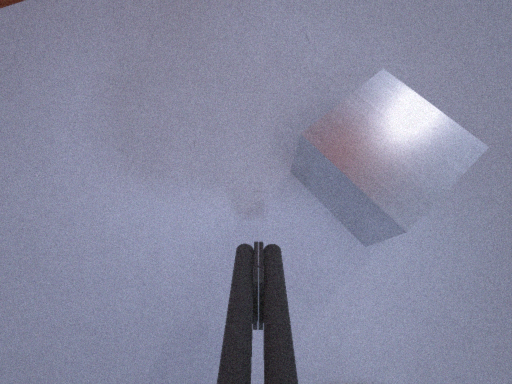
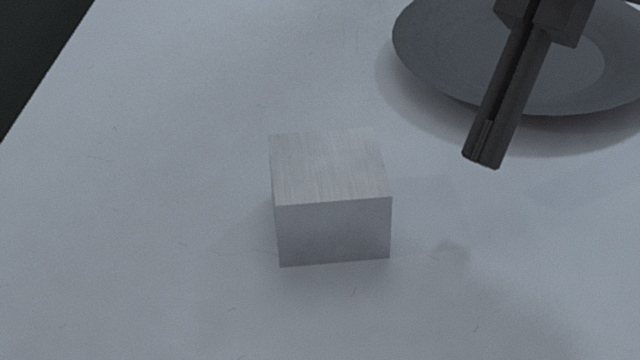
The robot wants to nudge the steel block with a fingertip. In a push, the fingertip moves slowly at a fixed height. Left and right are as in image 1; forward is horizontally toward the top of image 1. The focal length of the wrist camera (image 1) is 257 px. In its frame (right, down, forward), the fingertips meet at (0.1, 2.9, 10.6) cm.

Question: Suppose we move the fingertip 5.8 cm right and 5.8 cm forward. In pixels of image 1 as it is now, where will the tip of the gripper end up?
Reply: (378, 140)

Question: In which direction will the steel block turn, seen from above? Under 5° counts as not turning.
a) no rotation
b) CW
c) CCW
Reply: b

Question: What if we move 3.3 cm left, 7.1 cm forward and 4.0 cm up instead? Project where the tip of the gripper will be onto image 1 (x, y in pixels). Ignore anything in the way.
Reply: (166, 50)

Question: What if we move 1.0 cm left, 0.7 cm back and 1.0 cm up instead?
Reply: (230, 280)

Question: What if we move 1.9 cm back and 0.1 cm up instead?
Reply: (258, 314)
